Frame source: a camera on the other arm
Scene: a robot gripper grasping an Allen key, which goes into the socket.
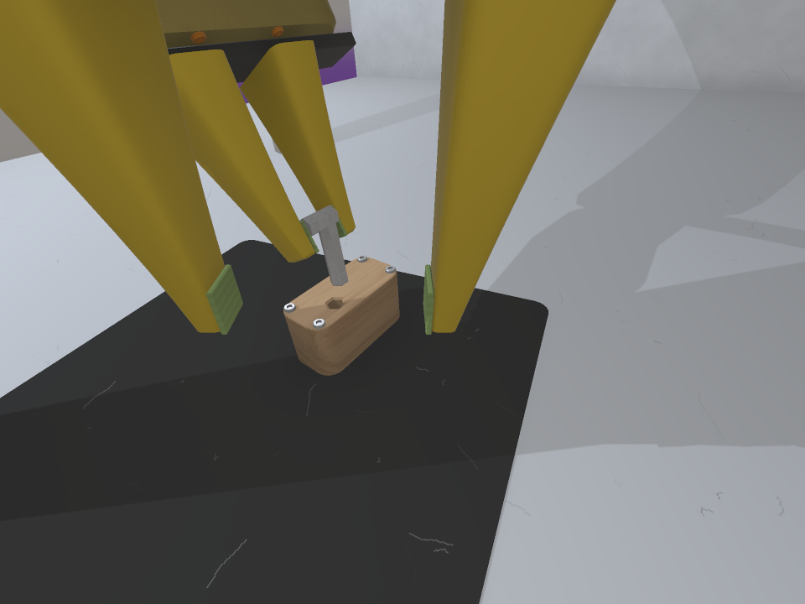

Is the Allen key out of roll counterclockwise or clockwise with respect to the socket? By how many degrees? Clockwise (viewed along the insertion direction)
Counterclockwise, 1°

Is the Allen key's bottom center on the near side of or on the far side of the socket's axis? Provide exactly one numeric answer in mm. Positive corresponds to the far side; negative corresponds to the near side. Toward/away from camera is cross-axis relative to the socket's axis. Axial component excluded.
-4.9

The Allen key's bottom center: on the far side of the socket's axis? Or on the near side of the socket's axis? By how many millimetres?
Near side, 4.9 mm

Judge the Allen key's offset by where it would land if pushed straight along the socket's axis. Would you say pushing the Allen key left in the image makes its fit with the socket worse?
No

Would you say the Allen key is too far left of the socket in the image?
No

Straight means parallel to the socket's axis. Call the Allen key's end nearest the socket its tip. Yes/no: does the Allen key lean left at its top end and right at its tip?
yes

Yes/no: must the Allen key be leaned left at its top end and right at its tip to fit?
no

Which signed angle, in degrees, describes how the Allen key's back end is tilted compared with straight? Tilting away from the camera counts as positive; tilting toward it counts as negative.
+4°

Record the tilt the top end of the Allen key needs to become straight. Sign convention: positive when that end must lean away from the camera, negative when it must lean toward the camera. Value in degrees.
-4°
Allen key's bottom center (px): (339, 282)
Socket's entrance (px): (335, 302)
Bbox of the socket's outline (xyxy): [327, 298, 343, 307]
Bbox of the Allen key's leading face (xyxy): [332, 278, 347, 286]
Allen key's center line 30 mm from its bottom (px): (327, 228)
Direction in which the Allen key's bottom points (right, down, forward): [0.11, 0.81, 0.57]
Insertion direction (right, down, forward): [0.06, 0.78, 0.62]
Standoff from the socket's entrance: 16.3 mm
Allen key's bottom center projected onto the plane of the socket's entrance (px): (344, 306)
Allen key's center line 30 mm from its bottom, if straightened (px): (329, 229)
